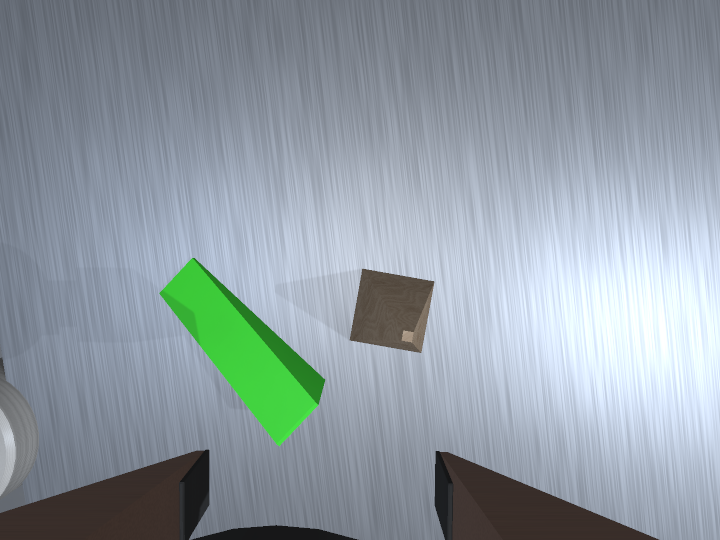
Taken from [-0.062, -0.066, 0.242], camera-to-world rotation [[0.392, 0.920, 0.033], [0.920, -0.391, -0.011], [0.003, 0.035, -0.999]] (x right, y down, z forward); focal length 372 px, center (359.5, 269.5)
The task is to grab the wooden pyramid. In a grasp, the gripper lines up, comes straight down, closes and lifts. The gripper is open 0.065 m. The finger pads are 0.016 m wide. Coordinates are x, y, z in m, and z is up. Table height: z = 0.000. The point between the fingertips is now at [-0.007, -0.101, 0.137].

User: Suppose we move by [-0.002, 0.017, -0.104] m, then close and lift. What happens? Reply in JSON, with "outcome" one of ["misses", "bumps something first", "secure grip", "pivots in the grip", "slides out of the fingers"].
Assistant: {"outcome": "slides out of the fingers"}

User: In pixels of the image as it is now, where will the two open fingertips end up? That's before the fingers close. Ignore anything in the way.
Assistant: [309, 353] and [424, 354]

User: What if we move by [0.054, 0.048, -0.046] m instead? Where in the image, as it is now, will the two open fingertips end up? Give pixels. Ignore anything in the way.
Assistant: [411, 484] and [568, 485]

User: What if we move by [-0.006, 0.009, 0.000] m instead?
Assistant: [228, 447] and [454, 448]

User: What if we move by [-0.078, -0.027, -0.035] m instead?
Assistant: [98, 264] and [271, 265]

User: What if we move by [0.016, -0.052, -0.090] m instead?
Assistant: [200, 441] and [321, 442]

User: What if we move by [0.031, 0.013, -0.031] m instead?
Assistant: [307, 489] and [480, 490]

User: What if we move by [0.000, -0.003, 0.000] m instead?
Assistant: [199, 481] and [423, 482]

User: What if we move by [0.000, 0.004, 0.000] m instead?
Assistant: [222, 471] and [447, 473]

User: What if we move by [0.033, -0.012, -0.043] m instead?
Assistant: [256, 498] and [416, 499]
